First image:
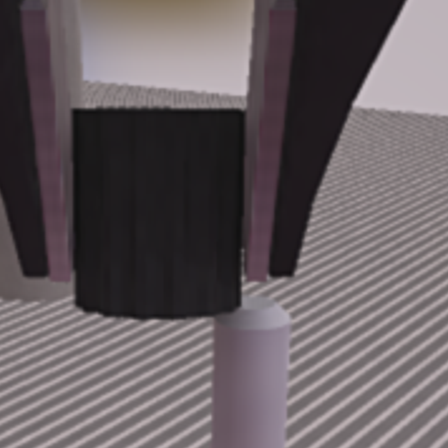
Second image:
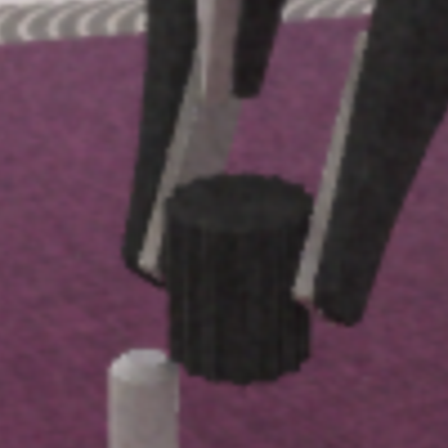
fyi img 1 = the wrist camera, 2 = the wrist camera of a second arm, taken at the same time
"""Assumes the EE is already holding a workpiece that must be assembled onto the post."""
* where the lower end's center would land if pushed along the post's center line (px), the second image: (239, 359)
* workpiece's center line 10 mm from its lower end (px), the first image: (158, 201)
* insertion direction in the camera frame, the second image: [-0.01, 0.94, 0.34]
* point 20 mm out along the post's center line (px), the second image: (150, 190)
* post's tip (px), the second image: (145, 356)
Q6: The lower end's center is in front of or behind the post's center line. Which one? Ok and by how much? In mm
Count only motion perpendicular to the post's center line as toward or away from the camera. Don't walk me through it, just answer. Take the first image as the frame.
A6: 5.2 mm in front
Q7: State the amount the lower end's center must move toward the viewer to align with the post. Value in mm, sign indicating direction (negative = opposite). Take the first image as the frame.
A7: -5.2
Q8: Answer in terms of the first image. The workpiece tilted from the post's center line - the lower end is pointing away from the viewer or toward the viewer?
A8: toward
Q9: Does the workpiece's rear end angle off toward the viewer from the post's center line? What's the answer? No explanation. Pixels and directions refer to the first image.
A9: no
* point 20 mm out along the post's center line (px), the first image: (259, 101)
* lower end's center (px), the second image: (240, 348)
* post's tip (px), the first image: (252, 302)
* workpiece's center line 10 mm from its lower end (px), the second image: (239, 271)
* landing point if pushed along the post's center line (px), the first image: (157, 317)
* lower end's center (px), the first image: (157, 304)
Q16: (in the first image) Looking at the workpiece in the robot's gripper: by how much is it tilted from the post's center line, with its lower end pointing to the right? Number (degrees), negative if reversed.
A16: 0
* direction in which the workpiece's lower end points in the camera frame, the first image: [0.00, 0.96, 0.28]
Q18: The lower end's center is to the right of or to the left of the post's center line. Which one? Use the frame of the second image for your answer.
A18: right
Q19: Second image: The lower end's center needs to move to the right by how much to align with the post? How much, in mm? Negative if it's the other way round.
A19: -10.8
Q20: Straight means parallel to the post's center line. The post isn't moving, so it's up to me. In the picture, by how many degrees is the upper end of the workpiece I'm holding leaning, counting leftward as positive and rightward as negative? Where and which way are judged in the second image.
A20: 3°
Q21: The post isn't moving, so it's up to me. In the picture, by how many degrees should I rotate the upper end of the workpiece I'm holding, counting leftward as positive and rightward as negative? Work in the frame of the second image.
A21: -3°
